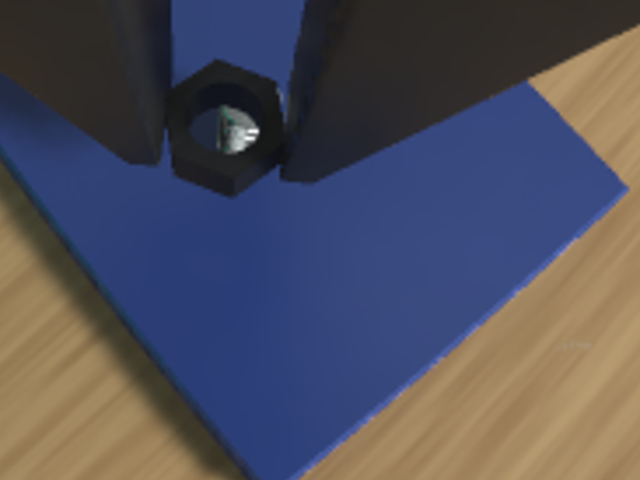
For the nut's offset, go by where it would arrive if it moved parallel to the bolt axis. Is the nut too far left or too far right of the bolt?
left
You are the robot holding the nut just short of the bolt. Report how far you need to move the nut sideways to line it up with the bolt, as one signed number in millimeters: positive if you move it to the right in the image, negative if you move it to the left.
+4 mm
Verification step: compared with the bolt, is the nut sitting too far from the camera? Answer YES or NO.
NO
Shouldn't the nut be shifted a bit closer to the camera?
No
